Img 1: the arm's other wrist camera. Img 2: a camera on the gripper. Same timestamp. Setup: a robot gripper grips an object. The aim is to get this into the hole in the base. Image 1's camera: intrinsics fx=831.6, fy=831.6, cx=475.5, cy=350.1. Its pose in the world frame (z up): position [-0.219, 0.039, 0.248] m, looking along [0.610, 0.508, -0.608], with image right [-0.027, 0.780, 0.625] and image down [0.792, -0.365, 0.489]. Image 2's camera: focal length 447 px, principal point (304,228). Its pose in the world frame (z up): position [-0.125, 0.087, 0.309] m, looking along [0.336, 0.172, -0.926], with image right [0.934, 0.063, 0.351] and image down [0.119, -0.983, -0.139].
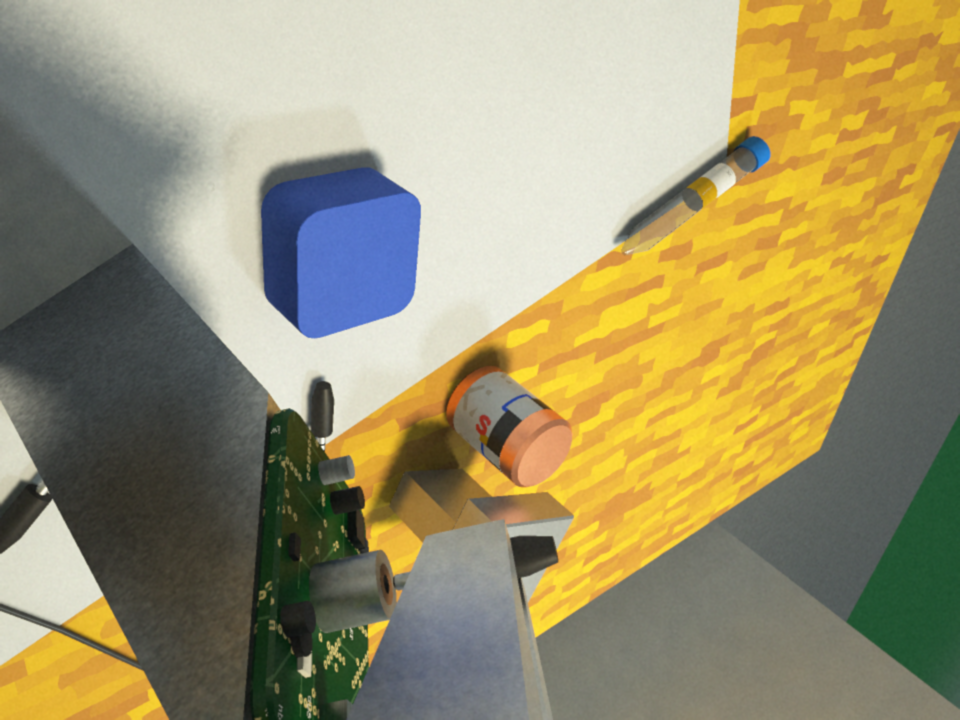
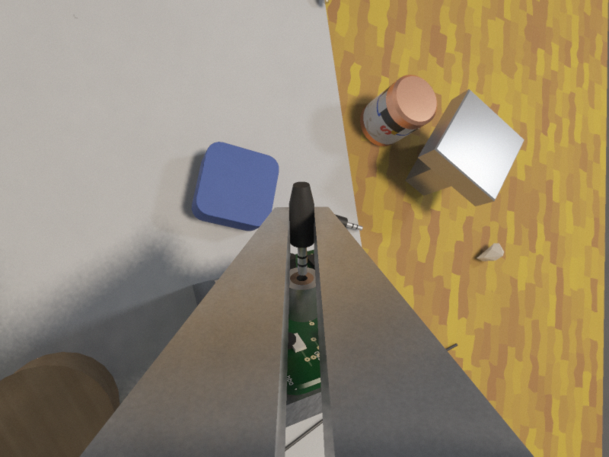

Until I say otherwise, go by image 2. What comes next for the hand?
It's lined up and straight, so push it straight in.
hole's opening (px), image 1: (386,584)
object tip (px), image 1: (394,583)
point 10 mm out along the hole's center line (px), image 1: (429,575)
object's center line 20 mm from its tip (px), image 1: (482,564)
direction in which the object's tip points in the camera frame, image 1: [-0.97, 0.23, 0.10]
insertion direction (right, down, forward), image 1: [-0.97, 0.23, 0.10]
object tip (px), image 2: (302,274)
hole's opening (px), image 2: (301,278)
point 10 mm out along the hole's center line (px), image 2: (301,255)
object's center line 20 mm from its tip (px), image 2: (301,227)
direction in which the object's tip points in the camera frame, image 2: [0.01, 0.88, 0.47]
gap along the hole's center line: 1.8 mm
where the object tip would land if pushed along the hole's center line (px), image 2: (302,277)
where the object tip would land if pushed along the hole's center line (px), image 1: (386,584)
